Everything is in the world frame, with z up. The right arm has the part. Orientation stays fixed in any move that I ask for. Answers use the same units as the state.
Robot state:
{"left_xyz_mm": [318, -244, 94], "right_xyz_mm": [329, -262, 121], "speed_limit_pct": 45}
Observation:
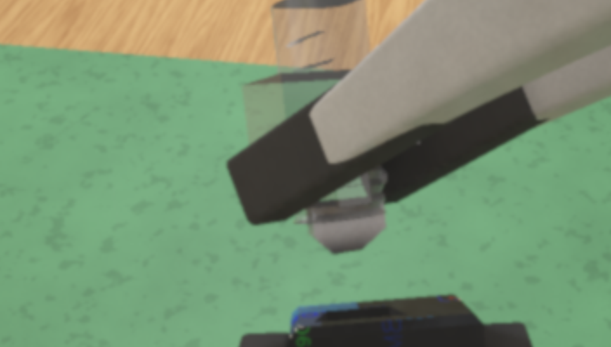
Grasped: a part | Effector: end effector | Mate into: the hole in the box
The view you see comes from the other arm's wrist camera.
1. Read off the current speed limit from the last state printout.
45%
